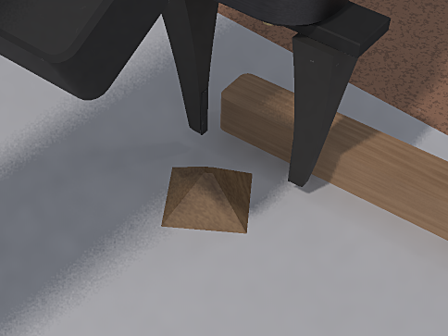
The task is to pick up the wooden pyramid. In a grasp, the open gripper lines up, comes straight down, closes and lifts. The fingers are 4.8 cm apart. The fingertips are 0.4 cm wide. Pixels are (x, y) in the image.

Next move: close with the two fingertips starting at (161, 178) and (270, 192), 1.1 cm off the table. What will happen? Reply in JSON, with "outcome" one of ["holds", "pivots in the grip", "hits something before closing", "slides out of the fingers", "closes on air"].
{"outcome": "slides out of the fingers"}
